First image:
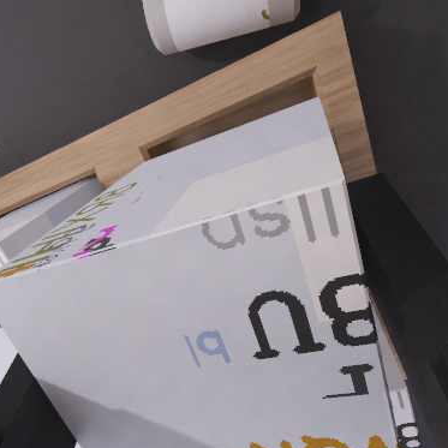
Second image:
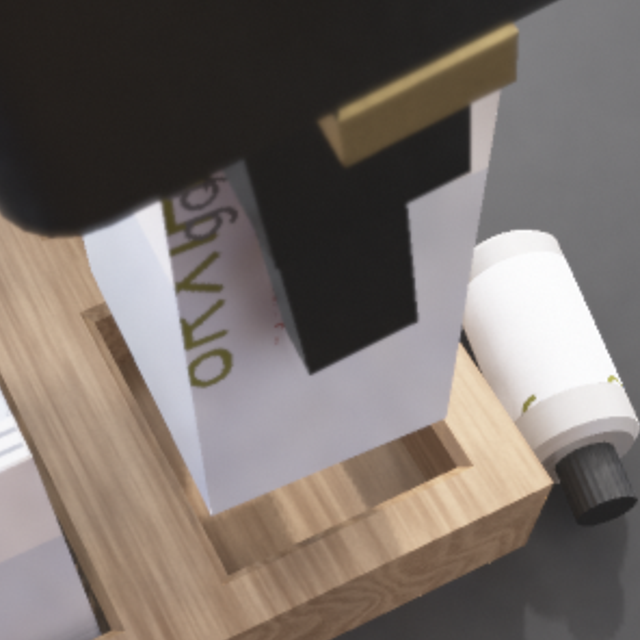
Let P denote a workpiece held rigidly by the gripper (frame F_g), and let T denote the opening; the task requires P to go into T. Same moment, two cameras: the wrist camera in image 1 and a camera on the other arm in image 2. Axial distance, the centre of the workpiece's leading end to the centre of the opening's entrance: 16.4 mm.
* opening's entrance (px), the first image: [246, 181]
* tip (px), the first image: [244, 198]
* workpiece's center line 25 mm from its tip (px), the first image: [234, 226]
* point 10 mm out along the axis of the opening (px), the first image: [244, 189]
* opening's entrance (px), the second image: [270, 387]
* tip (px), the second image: [261, 342]
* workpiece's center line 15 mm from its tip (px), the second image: [257, 289]
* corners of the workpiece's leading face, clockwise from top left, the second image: [91, 273], [305, 190], [446, 418], [211, 517]
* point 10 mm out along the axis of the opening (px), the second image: [269, 359]
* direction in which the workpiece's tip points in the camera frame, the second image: [0.07, 0.45, 0.89]
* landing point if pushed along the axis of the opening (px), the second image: [262, 389]
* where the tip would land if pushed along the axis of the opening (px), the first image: [247, 185]

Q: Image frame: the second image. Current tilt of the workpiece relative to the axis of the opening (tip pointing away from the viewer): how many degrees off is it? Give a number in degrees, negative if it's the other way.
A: -4

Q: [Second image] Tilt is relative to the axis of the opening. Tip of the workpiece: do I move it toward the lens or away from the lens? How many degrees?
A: Away from the lens, 4°

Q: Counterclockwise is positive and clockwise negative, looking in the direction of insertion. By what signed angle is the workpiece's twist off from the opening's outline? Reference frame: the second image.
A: -2°

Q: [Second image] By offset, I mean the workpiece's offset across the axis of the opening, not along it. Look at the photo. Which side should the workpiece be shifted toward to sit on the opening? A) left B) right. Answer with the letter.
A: B

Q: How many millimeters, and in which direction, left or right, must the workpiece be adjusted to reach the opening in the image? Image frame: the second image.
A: 1 mm, right

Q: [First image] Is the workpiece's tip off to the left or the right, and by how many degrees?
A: The right, 4°

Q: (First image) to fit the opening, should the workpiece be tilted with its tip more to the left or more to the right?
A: left
